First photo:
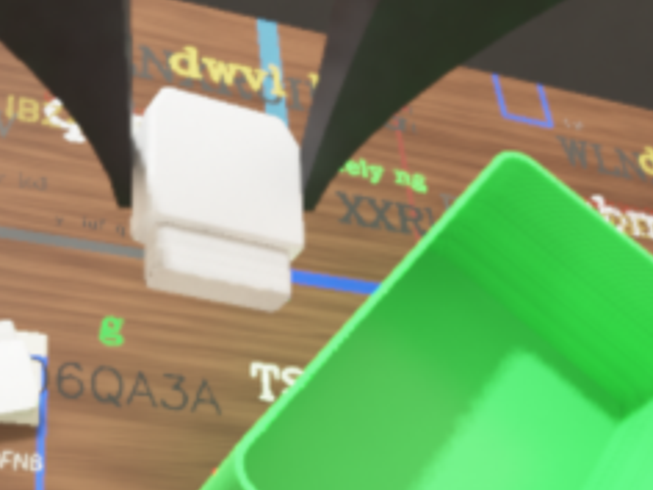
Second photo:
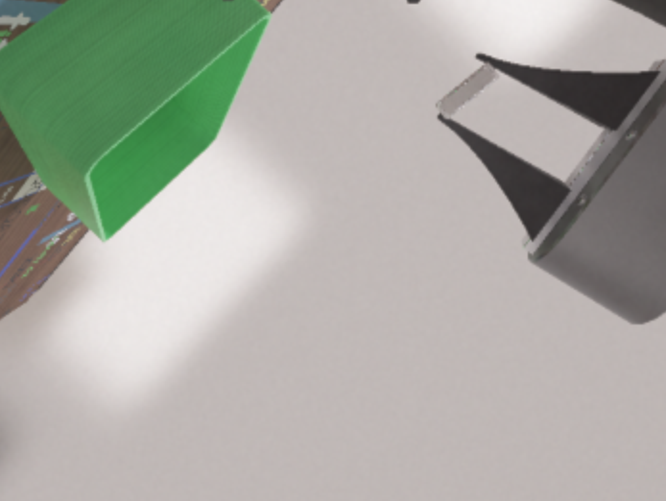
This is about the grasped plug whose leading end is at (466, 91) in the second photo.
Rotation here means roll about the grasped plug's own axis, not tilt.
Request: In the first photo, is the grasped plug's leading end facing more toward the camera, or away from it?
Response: toward
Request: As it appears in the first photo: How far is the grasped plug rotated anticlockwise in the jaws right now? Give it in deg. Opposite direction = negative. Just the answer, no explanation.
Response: -19
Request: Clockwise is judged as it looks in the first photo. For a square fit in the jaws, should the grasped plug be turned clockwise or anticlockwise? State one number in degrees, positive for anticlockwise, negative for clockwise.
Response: 19
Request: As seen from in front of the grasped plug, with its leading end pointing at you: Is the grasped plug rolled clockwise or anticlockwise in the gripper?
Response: clockwise
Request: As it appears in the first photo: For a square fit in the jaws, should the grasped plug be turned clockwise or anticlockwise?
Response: anticlockwise
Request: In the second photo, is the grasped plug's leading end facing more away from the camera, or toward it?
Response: toward
